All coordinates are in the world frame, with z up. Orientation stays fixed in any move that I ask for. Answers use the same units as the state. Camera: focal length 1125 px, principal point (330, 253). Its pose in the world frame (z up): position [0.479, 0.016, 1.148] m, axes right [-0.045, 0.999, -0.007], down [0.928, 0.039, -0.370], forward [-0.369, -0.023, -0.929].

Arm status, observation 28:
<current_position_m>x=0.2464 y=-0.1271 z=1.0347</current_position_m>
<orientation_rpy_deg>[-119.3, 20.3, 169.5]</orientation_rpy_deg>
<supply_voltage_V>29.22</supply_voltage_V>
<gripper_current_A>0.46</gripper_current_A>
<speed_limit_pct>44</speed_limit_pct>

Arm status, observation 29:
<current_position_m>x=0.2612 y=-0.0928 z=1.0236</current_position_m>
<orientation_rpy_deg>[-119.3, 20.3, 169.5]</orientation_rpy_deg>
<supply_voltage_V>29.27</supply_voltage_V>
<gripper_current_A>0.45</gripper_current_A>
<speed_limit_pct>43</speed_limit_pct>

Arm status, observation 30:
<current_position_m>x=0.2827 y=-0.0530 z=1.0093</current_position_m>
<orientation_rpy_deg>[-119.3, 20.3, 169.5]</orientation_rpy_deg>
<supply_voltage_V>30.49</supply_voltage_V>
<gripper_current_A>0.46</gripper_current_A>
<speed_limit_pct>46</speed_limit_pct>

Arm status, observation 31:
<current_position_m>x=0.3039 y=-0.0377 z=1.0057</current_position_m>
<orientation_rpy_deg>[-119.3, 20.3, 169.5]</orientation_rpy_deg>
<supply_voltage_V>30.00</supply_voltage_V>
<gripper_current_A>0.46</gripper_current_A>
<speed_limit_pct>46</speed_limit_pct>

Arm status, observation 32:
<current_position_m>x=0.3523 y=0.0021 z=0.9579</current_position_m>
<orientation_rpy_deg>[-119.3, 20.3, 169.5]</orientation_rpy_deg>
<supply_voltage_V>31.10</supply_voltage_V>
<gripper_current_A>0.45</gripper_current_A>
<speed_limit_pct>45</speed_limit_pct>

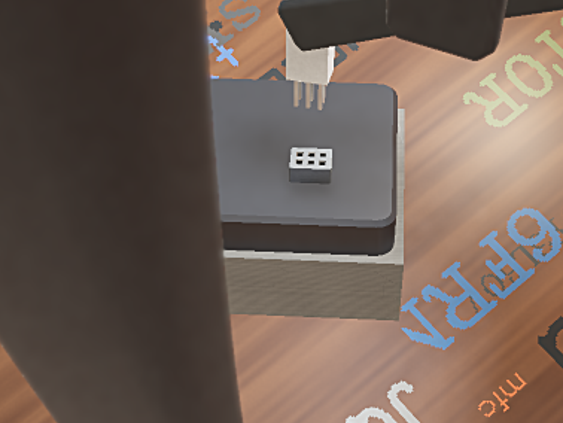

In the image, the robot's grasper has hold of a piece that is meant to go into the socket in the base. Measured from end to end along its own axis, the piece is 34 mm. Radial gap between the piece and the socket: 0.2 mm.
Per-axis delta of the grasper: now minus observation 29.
x=0.0911 y=0.0949 z=-0.0657

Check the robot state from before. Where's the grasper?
x=0.3523 y=0.0021 z=0.9579

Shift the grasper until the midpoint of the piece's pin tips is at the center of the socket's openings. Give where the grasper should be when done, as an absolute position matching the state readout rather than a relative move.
x=0.3582 y=0.0024 z=0.9439
